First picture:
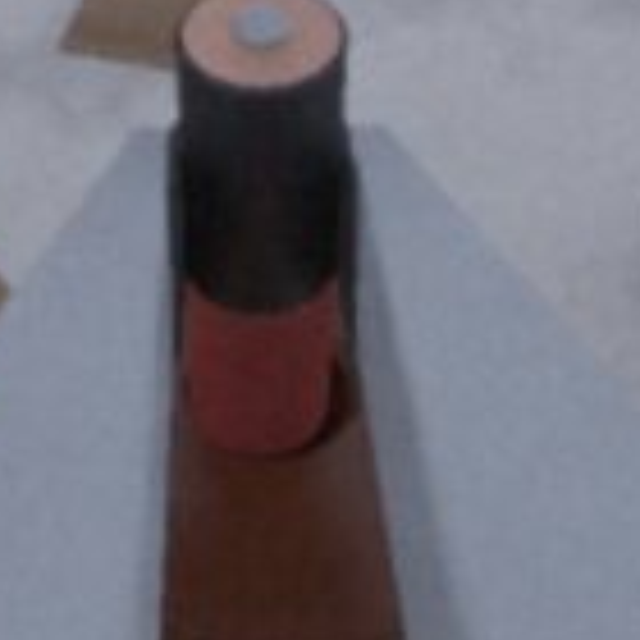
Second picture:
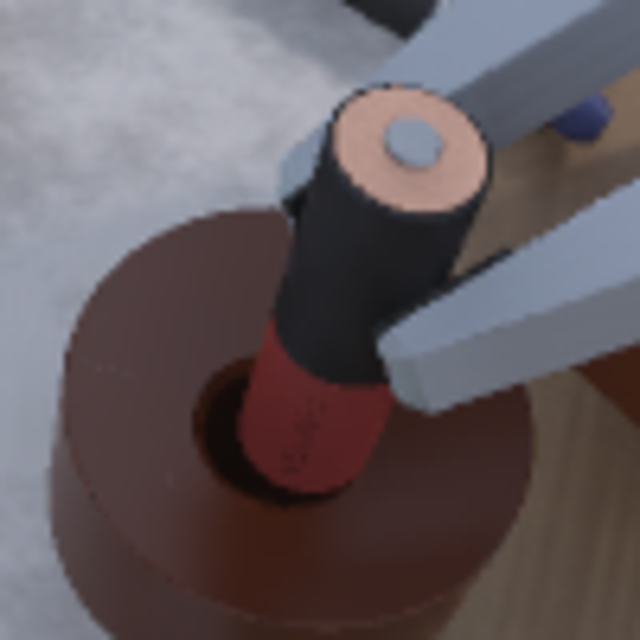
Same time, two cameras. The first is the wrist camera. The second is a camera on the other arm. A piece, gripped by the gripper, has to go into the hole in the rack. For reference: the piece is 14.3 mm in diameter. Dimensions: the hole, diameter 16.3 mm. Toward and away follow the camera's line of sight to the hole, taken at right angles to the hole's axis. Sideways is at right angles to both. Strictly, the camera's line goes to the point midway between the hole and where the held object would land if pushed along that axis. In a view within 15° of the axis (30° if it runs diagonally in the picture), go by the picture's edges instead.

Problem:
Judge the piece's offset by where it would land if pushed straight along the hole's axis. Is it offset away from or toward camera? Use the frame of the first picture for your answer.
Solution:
Toward
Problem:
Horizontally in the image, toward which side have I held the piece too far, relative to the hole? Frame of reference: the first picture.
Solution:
The left.
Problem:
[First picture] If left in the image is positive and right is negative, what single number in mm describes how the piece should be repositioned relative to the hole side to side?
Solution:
-1.5 mm
